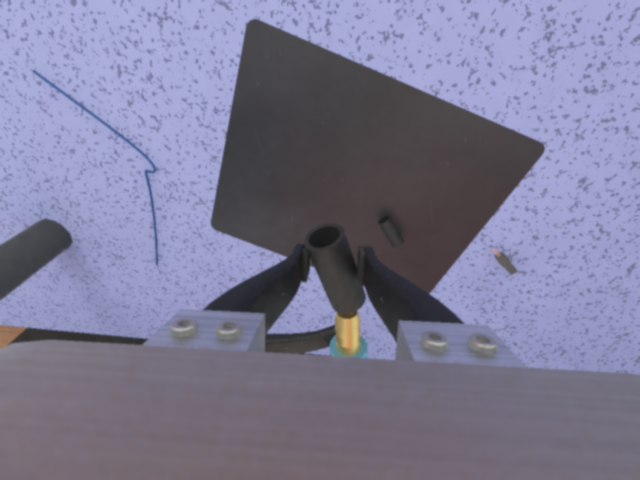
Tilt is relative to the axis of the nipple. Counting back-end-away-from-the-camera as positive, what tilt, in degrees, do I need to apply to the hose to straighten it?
3 degrees
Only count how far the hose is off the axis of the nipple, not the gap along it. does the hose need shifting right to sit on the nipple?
no
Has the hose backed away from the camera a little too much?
Yes
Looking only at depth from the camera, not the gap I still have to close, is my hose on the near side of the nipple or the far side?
It's on the far side.
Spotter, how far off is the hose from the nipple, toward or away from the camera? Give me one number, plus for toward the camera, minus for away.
-2 mm
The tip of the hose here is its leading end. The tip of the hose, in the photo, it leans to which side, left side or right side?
right
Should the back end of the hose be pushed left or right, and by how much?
Right, 13°
